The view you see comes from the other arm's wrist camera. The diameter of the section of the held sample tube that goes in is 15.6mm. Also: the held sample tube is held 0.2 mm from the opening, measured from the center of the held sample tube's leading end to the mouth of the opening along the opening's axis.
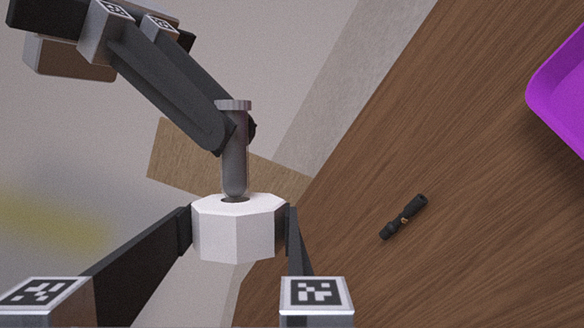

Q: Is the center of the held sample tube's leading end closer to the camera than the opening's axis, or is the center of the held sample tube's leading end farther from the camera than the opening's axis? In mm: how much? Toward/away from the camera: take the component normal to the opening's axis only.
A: Unclear from this view: somewhere between 6.0 mm closer and 5.0 mm farther. A closer look or another angle would help.
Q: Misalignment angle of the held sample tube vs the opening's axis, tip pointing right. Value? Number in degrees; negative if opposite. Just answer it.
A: 0
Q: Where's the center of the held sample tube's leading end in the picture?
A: (235, 199)
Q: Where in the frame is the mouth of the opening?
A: (235, 199)
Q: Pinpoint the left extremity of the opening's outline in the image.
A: (220, 200)
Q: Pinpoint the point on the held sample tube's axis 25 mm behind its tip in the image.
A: (234, 154)
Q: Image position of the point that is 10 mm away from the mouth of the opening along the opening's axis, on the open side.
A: (234, 181)
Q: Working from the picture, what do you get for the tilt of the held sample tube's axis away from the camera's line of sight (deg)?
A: 77
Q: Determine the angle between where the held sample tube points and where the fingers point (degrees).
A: 53
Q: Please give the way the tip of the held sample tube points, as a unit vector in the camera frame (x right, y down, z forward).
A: [0.00, 0.99, 0.13]
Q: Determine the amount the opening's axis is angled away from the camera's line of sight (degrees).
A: 77
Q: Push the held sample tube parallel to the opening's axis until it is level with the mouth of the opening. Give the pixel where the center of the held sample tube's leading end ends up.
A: (235, 199)
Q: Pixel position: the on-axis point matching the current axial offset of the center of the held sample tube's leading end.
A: (235, 199)
